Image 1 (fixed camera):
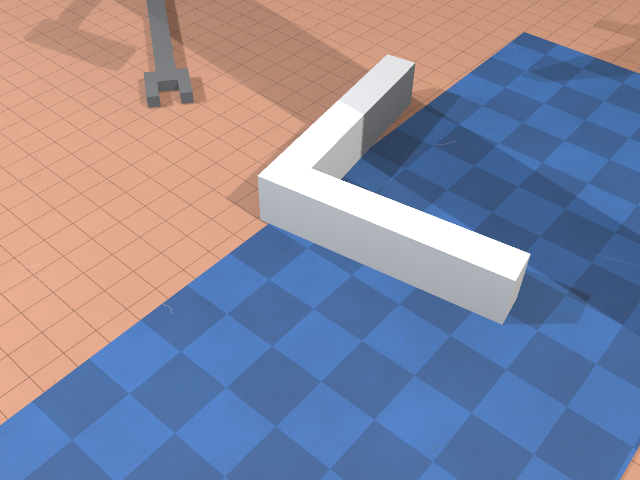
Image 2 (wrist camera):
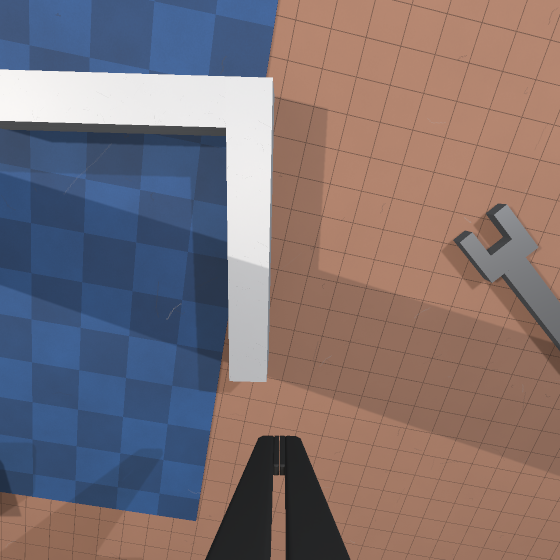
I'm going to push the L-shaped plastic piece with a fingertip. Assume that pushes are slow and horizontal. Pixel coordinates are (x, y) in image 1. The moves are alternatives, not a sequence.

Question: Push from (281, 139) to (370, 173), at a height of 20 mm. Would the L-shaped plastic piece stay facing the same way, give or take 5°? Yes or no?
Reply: Yes

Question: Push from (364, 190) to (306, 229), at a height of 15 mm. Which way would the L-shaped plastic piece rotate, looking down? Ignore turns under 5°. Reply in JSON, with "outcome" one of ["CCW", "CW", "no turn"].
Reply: {"outcome": "no turn"}

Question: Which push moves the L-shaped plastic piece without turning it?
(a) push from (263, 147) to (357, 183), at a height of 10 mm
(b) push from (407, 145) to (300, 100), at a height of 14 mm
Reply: (a)

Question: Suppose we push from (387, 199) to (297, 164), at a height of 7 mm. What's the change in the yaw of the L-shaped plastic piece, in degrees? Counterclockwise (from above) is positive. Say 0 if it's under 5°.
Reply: 0

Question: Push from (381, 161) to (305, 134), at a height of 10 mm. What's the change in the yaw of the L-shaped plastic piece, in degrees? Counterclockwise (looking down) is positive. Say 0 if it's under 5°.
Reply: 16

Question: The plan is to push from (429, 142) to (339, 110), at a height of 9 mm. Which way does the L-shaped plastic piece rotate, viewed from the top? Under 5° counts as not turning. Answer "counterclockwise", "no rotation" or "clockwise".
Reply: counterclockwise

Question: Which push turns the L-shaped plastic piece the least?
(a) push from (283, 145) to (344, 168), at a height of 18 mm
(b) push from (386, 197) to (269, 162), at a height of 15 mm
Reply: (a)

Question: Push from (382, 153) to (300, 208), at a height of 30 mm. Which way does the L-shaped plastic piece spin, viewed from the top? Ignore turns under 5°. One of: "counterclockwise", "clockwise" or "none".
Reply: none

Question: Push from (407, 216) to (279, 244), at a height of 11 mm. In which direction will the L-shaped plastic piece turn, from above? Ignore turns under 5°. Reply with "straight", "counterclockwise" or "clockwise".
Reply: clockwise

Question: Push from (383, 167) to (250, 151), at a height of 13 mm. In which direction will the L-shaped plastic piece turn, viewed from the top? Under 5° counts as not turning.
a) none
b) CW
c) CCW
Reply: c

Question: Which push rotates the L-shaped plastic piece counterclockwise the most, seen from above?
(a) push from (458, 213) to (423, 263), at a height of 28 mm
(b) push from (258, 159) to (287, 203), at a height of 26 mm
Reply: (b)

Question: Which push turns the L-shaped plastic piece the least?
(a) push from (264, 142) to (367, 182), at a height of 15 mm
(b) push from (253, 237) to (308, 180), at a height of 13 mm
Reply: (a)
